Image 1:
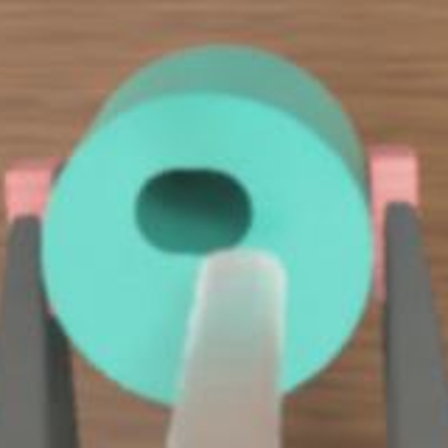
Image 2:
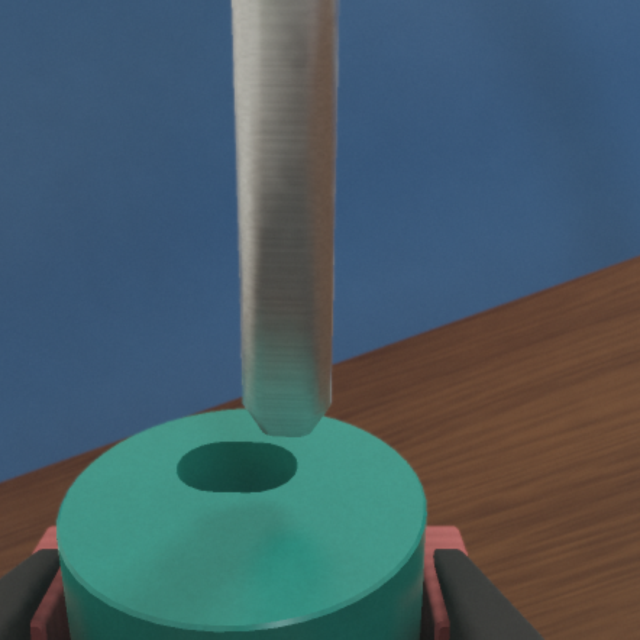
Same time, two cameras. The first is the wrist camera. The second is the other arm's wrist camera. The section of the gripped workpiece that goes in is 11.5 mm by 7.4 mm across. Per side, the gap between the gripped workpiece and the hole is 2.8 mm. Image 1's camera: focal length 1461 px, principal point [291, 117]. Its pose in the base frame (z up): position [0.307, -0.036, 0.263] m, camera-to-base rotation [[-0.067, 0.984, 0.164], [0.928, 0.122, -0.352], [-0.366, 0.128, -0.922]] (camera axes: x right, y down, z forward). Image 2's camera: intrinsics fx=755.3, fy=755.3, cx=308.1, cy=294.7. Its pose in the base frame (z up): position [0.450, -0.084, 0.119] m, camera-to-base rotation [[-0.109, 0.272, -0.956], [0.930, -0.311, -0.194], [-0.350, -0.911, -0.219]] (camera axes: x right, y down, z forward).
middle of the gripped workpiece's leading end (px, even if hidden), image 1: [242, 266]
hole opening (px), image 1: [193, 212]
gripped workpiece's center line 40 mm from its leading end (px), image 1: [229, 390]
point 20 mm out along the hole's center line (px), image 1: [180, 256]
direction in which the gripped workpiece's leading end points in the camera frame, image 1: [0.01, -0.25, 0.97]
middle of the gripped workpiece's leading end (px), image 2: [286, 427]
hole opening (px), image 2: [237, 465]
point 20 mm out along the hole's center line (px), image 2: [231, 335]
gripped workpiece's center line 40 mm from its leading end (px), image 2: [285, 117]
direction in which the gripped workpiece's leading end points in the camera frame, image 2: [-0.01, 0.93, 0.36]
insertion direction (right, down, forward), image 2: [0.00, 0.94, 0.34]
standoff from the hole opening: 9 mm
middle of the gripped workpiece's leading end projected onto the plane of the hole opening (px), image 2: [287, 487]
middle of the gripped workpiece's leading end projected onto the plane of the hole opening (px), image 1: [246, 245]

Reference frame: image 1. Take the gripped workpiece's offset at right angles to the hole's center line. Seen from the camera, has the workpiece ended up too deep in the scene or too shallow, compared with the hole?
Too deep

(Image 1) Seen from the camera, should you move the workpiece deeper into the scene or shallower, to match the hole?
Shallower

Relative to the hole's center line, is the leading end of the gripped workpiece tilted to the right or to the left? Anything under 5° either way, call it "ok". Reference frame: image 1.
ok

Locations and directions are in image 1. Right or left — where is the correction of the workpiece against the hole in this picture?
Left

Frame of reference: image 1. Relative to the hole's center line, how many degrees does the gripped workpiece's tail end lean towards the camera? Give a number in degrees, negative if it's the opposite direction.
-1

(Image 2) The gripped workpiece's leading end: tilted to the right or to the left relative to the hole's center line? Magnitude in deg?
left, 1°
